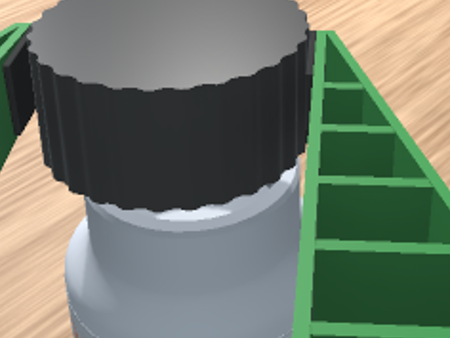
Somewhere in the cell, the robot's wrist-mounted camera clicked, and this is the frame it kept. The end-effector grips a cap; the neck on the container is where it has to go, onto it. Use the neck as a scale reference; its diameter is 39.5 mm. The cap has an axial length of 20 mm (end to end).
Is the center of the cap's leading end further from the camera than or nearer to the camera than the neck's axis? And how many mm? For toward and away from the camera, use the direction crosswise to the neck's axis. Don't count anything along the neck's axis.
nearer, 7 mm

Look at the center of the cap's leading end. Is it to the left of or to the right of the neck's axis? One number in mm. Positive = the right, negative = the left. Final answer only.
-2

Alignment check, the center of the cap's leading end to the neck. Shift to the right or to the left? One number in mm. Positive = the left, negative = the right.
-2

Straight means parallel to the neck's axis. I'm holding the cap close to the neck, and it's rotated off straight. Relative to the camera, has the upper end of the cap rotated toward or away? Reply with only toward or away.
away

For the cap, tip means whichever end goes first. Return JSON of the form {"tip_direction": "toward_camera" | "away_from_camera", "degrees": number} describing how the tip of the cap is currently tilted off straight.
{"tip_direction": "toward_camera", "degrees": 3}
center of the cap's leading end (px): [177, 133]
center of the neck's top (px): [192, 163]
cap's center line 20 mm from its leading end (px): [170, 25]
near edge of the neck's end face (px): [197, 230]
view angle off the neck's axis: 55°
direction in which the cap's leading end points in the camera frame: [0.00, 0.90, 0.43]
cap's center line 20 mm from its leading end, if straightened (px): [169, 27]
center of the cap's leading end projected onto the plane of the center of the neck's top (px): [181, 188]
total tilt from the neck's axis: 3°
